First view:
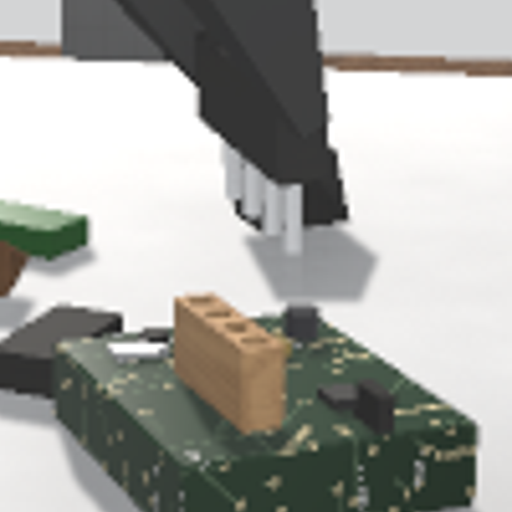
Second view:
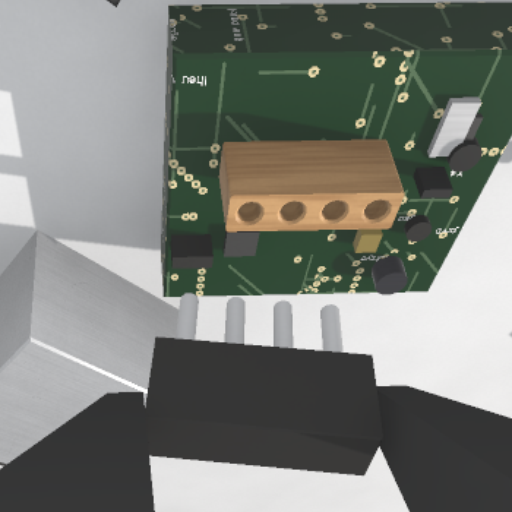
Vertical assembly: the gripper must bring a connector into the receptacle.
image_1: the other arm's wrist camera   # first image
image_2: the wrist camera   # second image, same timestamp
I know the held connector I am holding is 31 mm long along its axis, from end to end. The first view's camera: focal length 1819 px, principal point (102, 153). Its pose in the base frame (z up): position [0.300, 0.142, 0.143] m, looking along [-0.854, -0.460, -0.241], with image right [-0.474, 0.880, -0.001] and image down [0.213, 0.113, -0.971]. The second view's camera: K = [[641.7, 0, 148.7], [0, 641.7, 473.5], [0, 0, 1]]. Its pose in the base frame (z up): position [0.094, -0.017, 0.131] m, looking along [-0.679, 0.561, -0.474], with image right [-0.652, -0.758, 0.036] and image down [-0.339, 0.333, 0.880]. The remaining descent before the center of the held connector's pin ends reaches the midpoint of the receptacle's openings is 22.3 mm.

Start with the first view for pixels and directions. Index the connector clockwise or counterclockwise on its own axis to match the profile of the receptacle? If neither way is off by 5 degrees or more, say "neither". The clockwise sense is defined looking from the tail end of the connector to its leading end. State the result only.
neither

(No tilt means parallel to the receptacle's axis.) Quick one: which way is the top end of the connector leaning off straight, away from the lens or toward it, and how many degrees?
Toward the lens, 11°

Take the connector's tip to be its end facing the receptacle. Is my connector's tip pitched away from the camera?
Yes.

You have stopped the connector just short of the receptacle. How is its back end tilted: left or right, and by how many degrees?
Left, 3°

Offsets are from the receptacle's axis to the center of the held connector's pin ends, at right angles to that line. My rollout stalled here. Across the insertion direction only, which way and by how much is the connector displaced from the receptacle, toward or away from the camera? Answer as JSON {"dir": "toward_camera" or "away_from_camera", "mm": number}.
{"dir": "toward_camera", "mm": 11.2}

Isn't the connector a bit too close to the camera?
Yes
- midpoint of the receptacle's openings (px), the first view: (227, 320)
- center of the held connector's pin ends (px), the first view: (262, 222)
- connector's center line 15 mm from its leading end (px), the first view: (259, 144)
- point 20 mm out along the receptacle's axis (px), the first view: (229, 216)
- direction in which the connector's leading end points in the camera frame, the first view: [0.07, 0.91, 0.41]
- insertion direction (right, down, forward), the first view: [0.00, 0.97, 0.24]
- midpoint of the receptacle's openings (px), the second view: (313, 212)
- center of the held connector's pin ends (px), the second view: (259, 306)
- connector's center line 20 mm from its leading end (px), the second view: (258, 391)
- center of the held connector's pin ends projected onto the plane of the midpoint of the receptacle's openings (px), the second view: (245, 216)
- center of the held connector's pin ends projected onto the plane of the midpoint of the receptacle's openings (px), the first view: (260, 342)
